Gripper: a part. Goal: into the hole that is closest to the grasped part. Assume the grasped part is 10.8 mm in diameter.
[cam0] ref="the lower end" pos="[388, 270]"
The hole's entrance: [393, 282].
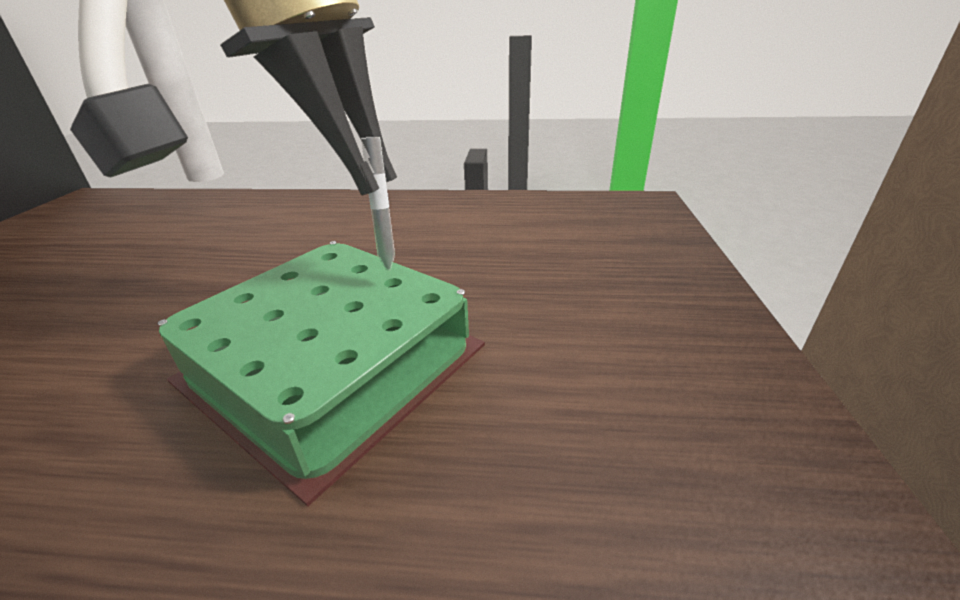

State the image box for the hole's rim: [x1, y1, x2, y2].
[384, 278, 402, 287]

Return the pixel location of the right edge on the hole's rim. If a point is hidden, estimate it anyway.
[402, 281]

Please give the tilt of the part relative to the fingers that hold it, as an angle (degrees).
18

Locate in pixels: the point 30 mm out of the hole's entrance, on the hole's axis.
[386, 242]

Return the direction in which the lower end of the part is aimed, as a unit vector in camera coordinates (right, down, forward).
[0.05, 0.93, 0.37]

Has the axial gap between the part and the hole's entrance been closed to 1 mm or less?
No

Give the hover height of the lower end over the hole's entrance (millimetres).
12.2

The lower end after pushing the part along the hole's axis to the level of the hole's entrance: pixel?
[391, 286]

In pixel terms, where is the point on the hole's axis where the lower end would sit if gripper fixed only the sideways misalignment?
[390, 266]

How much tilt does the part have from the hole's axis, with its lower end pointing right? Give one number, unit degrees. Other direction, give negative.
-1

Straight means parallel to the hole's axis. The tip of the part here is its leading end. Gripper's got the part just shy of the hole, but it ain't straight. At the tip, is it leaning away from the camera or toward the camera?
Toward

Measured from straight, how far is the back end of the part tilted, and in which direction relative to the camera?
11°, away from the camera

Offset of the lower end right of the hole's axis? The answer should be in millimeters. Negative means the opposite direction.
-1.6
